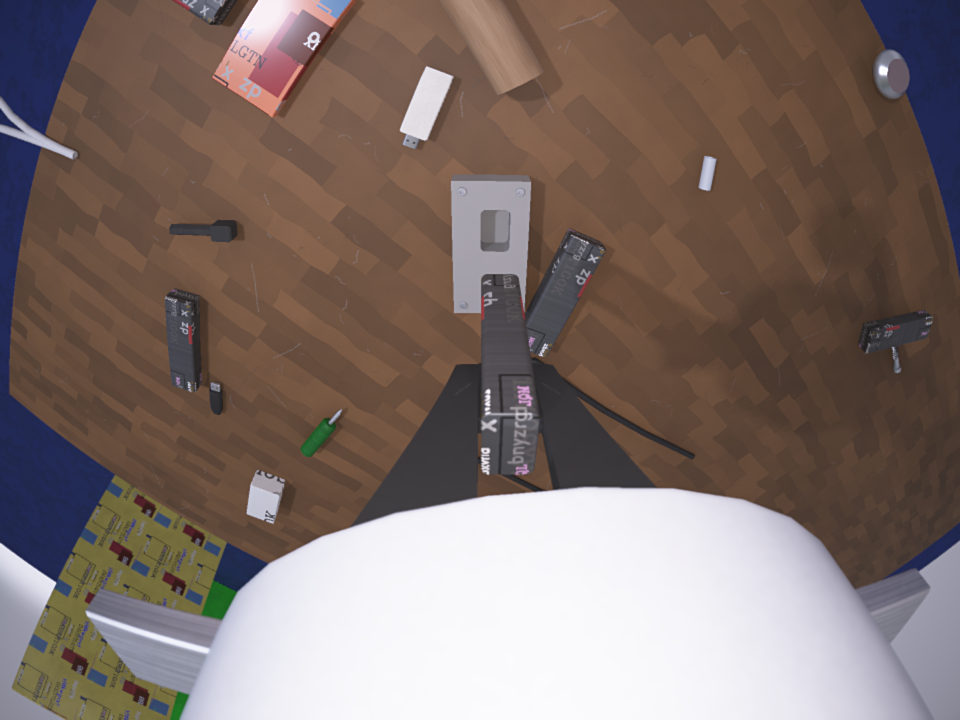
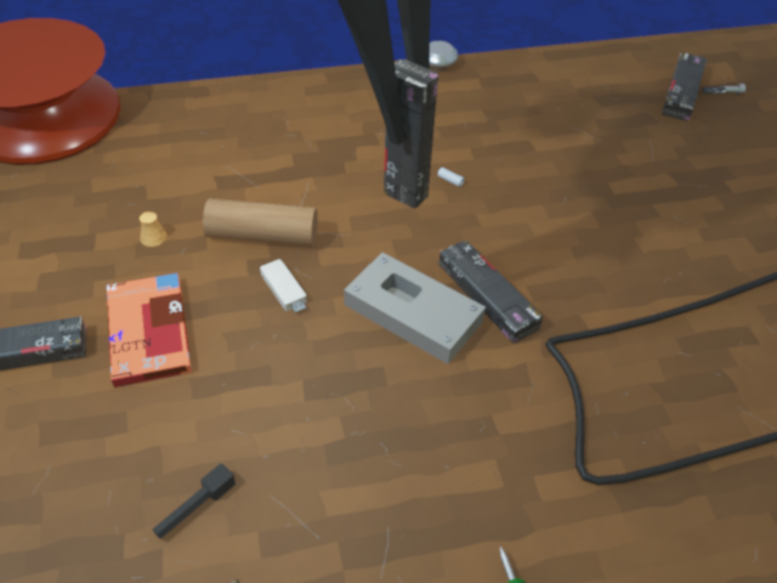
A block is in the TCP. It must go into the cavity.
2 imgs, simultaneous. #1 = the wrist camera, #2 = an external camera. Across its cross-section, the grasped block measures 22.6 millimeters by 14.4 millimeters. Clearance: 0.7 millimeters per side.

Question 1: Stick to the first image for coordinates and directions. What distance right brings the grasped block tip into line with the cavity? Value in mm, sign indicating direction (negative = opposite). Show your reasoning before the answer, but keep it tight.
Tip at (499,299), cavity at (495,231)
Gap along the axis ≈ 78.5 mm
Pushed straight in, it lands at (494,230)
Its miss has a component of 0.9 px left
Scale that way ≈ 1.87 px/mm
Offset = 0.9 / 1.87 = 0.5 mm
Answer: 0.5
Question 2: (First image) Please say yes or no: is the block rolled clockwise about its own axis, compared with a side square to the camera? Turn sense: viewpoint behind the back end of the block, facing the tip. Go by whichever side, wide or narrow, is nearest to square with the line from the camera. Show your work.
Across its tip, its midline runs from (481,299) to (517,300)
Square to the camera, that would run from (481,301) to (517,298)
So it's rolled about 5° clockwise
Answer: yes
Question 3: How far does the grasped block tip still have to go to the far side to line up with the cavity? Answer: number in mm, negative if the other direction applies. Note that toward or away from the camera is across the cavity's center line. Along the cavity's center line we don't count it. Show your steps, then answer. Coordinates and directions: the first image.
The first image: tip at (499,299), cavity at (495,231)
The second image: tip at (405,194), cavity at (401,287)
Let g be the gap along the axis, d the offset away from the first image's camera, and s the offset to the right in the first image
s ≈ -0.5 mm
In the first image it looks 26.9 mm out along the axis: 0.35 g + 0.94 d = 26.9
In the second image it looks 52.1 mm out along the axis: 0.67 g - 0.34 d + 0.67 s = 52.1
Solving: g = 78.0 mm, d = -0.4 mm
Answer: 0.4
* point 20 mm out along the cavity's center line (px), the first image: (496,244)
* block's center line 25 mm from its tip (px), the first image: (502,334)
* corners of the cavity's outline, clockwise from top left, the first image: (480,209), (510,210), (509,251), (480,251)
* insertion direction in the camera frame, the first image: [0.00, -0.58, 0.81]
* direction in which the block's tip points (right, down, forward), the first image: [0.00, -0.58, 0.81]
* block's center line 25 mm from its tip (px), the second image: (407,159)
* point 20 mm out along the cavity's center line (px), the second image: (402,266)
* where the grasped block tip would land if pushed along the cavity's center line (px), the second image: (400,287)
